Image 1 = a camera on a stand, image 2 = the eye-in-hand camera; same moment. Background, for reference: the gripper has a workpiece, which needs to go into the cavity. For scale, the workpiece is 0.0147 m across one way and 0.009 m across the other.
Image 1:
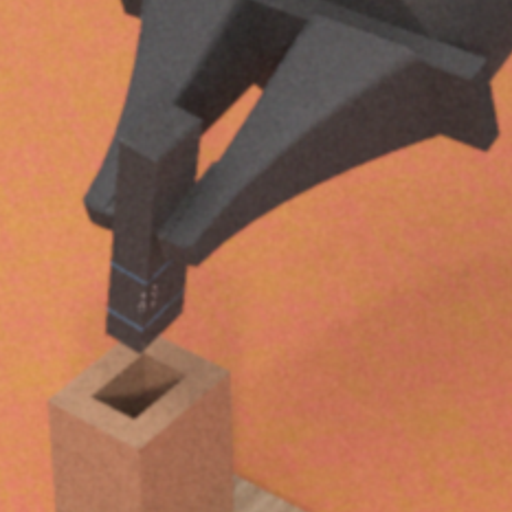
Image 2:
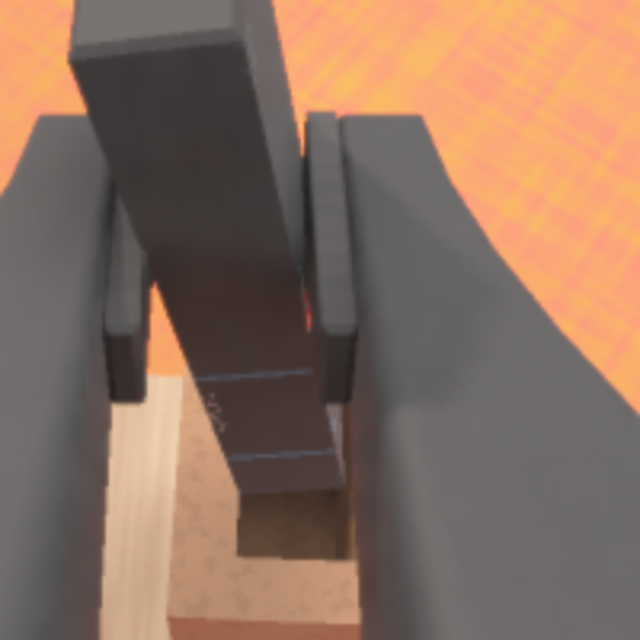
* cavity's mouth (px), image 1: (139, 386)
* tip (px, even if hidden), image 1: (143, 324)
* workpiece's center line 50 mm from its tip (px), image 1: (159, 152)
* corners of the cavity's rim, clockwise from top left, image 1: (90, 396), (143, 352), (187, 375), (134, 420)
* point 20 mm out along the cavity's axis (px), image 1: (135, 311)
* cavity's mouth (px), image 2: (298, 476)
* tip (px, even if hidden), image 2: (290, 416)
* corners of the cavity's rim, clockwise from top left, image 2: (243, 393), (358, 398), (356, 561), (235, 557)
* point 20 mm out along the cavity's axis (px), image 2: (309, 396)
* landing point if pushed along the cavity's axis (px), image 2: (283, 481)
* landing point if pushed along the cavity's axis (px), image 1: (146, 387)
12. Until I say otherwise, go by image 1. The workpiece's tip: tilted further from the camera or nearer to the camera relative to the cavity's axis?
further
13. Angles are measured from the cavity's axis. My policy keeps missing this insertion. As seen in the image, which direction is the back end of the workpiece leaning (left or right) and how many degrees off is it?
Right, 5.1 degrees
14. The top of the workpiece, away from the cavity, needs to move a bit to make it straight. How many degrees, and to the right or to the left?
5.1° to the left
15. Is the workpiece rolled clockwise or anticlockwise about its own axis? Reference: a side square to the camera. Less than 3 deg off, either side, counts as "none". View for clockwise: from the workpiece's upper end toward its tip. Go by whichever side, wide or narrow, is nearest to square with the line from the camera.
clockwise
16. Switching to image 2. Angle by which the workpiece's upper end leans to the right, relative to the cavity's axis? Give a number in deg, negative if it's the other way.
-9.7
